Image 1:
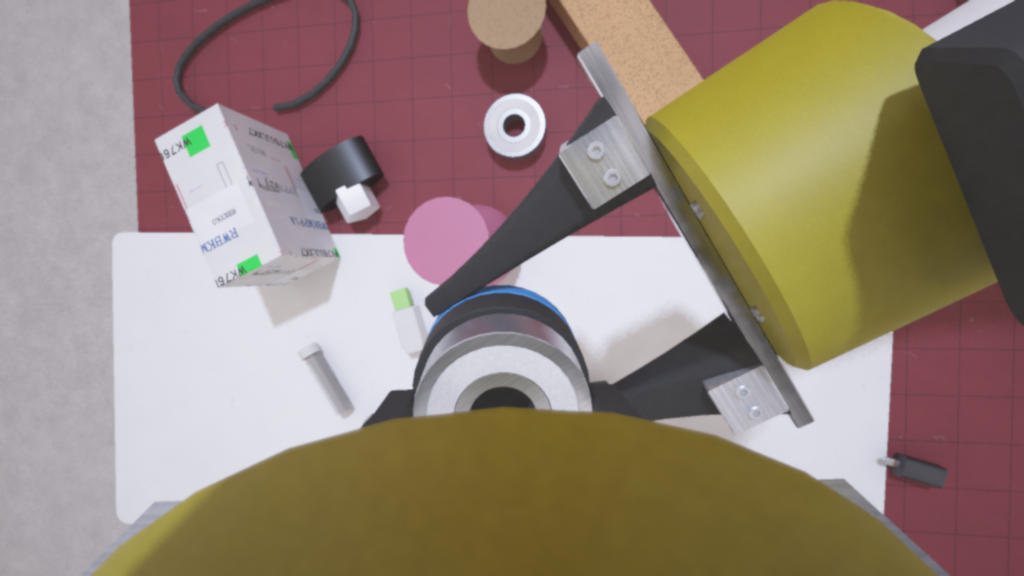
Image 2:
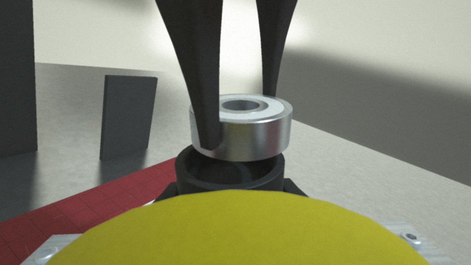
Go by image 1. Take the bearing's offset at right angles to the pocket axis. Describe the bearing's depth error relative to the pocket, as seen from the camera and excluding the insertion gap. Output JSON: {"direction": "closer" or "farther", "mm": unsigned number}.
{"direction": "closer", "mm": 6}

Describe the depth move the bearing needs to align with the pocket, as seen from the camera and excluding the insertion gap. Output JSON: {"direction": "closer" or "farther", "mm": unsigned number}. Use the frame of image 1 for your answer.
{"direction": "farther", "mm": 6}
